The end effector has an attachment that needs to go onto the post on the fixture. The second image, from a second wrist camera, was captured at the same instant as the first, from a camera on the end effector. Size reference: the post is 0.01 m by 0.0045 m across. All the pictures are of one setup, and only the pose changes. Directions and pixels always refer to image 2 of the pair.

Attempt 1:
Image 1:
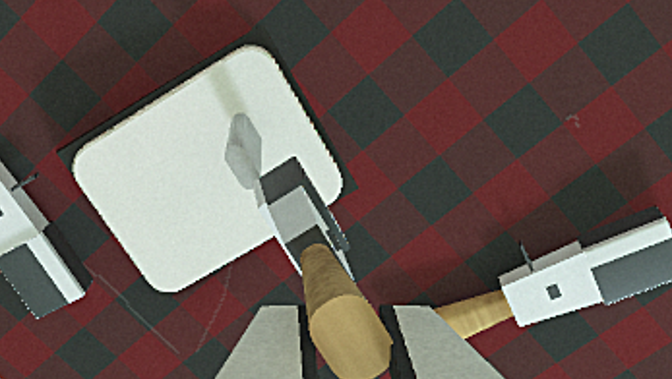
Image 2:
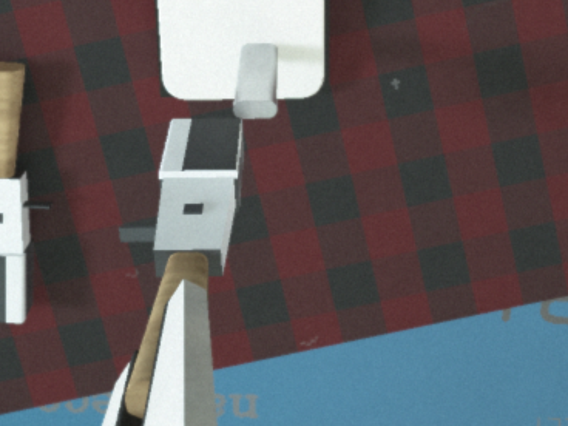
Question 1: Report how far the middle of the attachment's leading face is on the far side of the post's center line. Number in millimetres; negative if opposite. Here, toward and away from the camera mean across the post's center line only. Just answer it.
+7.0
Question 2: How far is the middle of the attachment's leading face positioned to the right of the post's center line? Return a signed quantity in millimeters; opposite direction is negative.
-9.8
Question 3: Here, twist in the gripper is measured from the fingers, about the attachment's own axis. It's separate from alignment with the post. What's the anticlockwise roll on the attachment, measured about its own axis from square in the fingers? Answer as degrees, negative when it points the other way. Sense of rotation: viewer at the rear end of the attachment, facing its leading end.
+31.8
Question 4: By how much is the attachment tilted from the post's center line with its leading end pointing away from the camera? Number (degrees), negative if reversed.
-5.2
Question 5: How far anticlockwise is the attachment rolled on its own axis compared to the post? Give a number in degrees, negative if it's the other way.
+0.5
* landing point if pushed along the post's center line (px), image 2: (208, 131)
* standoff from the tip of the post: 2.7 mm

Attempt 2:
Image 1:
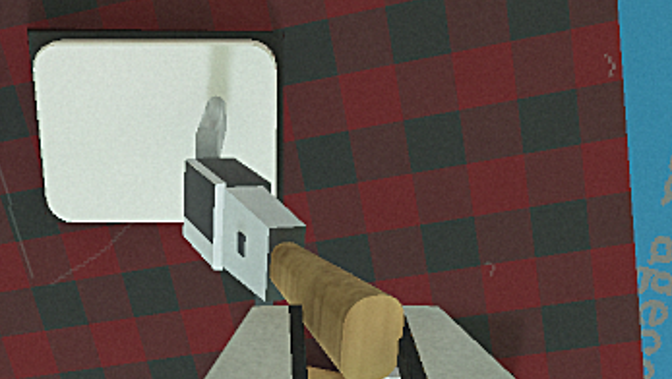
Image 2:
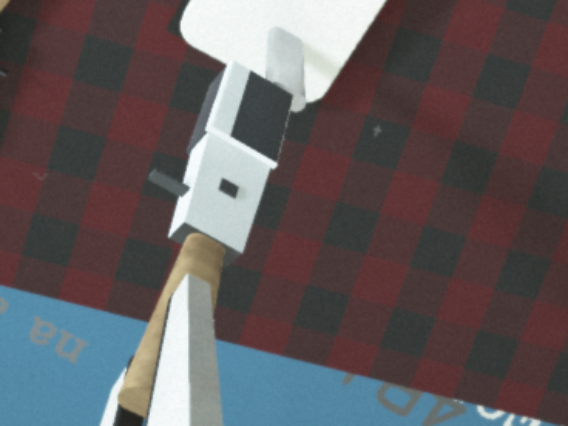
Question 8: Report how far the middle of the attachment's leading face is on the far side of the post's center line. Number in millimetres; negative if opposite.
-3.4
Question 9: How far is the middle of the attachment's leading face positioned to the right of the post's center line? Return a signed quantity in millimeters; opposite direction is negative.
-7.5
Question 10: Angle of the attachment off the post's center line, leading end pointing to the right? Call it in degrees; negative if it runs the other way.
+9.5
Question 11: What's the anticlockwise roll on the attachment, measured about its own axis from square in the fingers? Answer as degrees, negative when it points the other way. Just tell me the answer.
-3.3
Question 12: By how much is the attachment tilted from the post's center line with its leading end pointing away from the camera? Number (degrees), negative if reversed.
-18.7
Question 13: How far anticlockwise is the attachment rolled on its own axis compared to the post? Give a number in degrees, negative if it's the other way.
-3.3
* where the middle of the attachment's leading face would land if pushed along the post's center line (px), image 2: (252, 81)
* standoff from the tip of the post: 4.4 mm

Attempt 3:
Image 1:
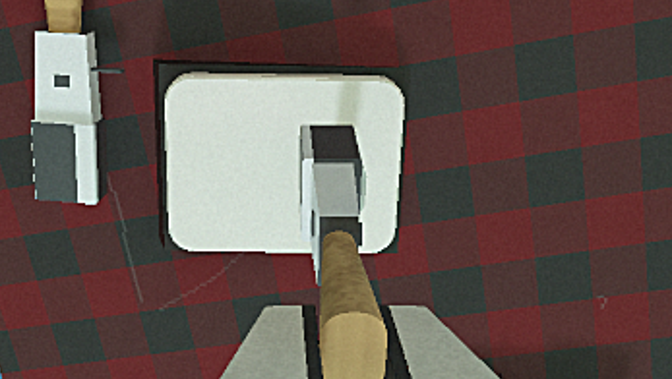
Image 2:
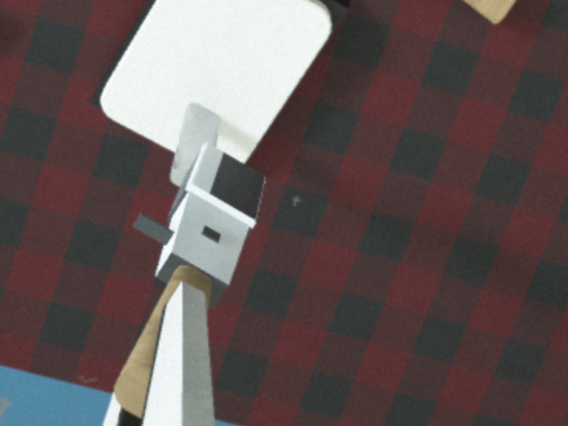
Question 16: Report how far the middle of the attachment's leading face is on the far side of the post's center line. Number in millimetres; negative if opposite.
-3.5
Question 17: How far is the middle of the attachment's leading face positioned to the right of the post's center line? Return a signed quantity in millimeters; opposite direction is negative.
+7.7
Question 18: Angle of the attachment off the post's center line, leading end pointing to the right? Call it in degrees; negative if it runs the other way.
+5.5
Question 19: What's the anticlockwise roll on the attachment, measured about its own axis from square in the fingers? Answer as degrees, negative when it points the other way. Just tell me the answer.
0.0
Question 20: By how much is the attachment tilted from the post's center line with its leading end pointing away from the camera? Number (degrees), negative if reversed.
+2.5
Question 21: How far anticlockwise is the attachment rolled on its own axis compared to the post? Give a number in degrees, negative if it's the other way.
+0.8
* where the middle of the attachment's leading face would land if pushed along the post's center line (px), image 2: (225, 173)
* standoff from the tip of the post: 1.1 mm

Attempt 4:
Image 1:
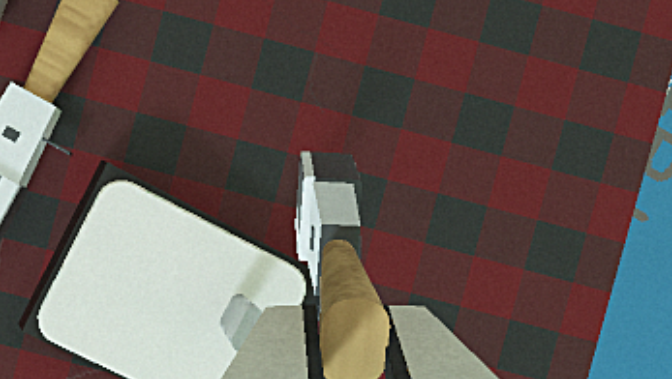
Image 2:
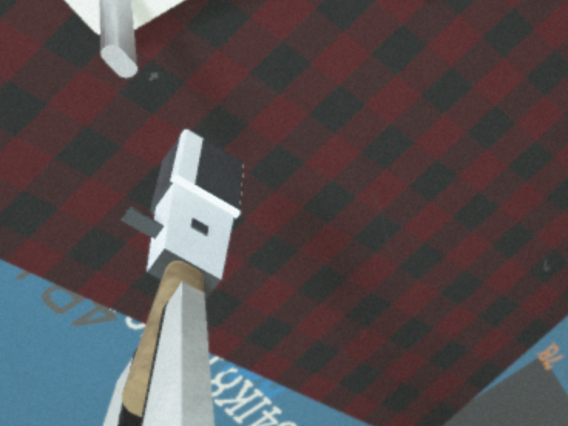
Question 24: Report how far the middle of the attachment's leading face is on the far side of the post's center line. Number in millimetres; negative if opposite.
+28.3
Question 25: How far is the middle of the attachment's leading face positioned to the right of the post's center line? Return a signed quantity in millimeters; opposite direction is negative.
+15.6
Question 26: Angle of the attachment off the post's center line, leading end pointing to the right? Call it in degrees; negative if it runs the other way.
+10.4
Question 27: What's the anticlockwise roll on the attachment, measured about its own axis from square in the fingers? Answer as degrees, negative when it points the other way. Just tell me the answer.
-3.1
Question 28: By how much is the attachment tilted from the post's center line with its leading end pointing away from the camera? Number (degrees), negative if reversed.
+16.0
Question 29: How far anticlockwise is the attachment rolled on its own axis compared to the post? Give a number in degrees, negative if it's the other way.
+25.4
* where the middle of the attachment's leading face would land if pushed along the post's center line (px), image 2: (200, 147)
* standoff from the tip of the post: 4.9 mm

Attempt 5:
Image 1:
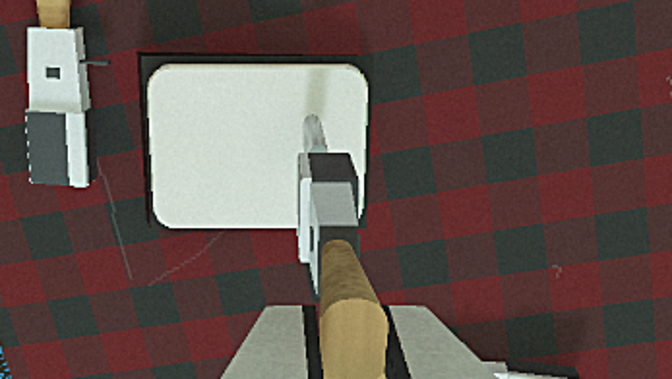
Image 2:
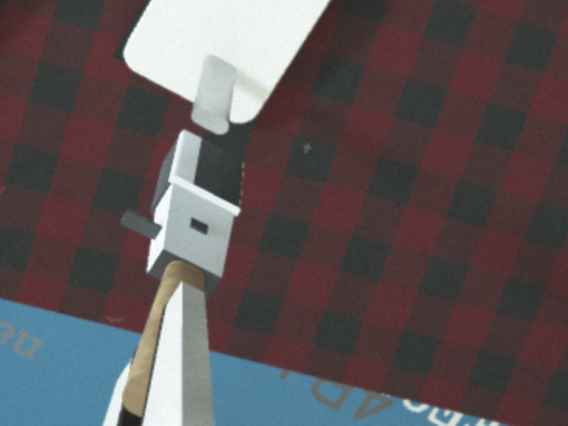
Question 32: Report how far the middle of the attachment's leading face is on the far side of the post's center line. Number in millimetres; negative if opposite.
0.0
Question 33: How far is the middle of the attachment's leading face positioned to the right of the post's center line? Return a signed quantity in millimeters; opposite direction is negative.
0.0
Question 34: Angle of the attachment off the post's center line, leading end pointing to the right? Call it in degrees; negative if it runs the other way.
0.0
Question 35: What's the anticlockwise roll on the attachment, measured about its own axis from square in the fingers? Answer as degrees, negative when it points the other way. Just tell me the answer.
0.0
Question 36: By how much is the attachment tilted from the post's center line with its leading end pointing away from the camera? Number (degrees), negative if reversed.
0.0
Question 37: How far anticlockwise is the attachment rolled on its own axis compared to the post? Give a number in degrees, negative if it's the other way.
0.0
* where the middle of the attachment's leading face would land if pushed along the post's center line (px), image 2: (210, 121)
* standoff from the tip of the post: 19.9 mm

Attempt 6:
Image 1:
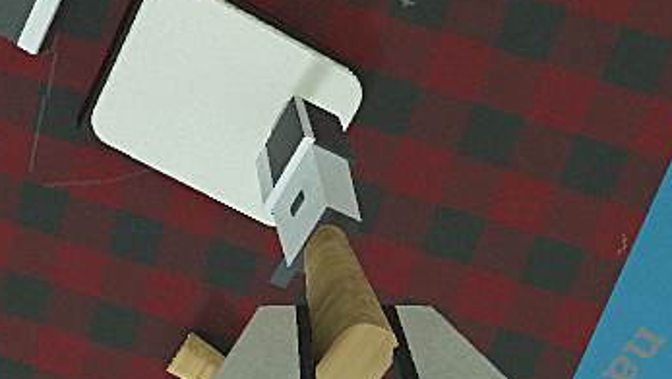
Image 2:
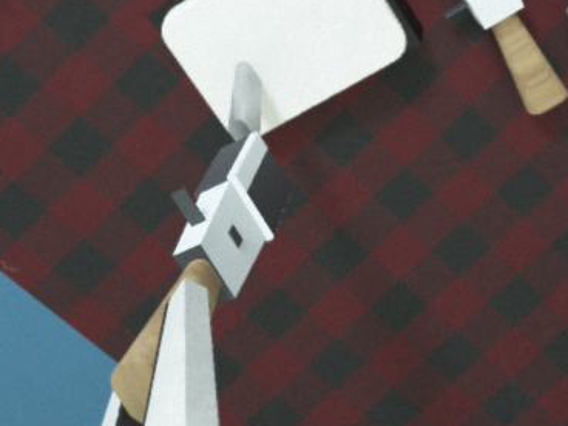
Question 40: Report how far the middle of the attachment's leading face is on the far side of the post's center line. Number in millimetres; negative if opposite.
+3.2
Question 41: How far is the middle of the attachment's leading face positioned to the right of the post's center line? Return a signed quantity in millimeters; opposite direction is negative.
+3.4
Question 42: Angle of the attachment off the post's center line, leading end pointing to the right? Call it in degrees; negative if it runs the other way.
+11.9
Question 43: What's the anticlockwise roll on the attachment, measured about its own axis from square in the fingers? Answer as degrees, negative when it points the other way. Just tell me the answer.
-28.5
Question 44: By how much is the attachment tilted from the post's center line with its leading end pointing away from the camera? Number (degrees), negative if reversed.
+0.5
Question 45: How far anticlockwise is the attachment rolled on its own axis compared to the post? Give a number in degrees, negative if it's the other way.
0.0
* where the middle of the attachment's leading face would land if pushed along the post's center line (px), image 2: (257, 150)
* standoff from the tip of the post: 8.4 mm
